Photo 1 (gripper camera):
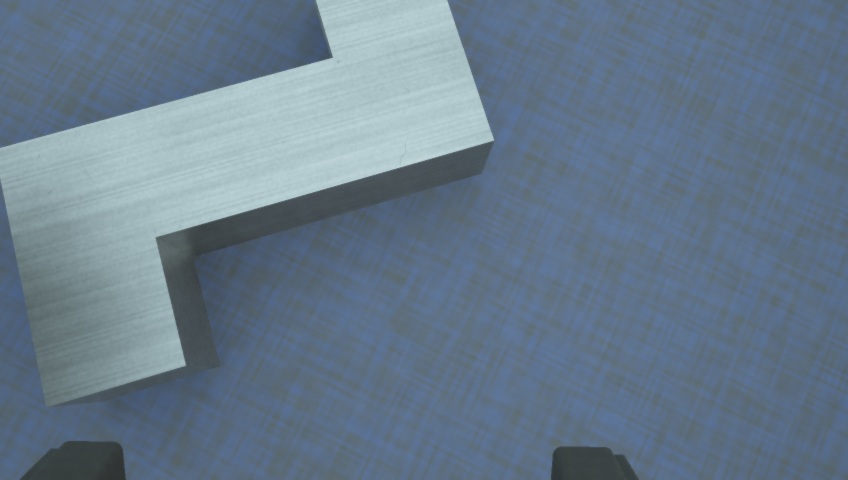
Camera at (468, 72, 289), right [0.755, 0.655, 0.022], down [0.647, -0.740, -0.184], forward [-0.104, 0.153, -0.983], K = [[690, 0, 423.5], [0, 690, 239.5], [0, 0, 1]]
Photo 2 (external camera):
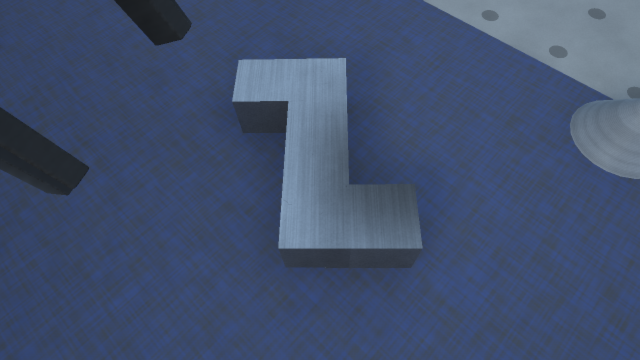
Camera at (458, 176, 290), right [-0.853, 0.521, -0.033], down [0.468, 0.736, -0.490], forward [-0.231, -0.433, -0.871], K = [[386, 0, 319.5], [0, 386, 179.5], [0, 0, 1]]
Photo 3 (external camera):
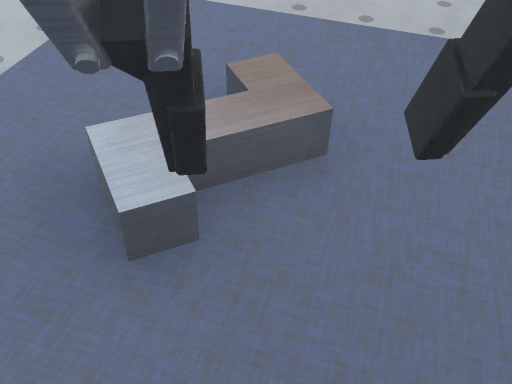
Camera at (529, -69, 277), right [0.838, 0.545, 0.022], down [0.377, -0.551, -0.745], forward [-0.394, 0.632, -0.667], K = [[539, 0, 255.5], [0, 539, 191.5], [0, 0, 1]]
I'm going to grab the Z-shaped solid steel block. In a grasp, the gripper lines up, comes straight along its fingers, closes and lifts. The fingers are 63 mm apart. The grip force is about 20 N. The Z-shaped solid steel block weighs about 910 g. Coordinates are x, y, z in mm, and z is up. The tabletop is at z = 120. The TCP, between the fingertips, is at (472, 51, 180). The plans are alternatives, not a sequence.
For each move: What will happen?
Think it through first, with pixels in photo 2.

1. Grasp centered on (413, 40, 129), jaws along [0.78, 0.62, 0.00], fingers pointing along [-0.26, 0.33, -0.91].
Open fingertips: (245, 149) and (292, 63)
Their height above the table: 9 mm
Way in: clear.
The fingers overlap it by 22 mm from their tips.
Width at the pads: 35 mm
Once gripped, the pads press on it head-on.
Weight: about 910 g
Center of mass: (317, 155)
That's more twist than the pads can resist.
Answer: It swings in the fingers, since they grip too far from its center of mass.

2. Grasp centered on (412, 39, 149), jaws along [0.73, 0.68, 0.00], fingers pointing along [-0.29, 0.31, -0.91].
Open fingertips: (242, 123) and (284, 32)
Their height above the table: 29 mm
Way in: clear.
The fingers overlap it by 1 mm from their tips.
They meet a corner or a slope.
That's too steep for friction to hold.
Answer: It slips out of the fingers as they lift.
